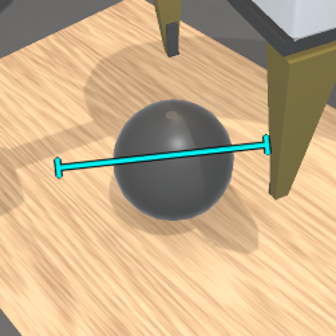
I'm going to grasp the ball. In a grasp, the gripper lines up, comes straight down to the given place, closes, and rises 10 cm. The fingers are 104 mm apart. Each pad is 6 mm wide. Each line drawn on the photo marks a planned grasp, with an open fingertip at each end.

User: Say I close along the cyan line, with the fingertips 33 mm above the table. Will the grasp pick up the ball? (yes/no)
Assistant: yes
